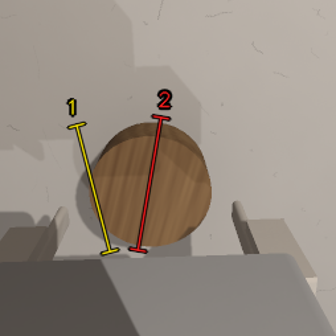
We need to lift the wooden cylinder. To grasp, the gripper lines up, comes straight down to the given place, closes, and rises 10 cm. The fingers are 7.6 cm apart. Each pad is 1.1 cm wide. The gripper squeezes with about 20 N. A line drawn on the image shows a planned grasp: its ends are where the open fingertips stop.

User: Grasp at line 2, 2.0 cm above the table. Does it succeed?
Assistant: Yes.
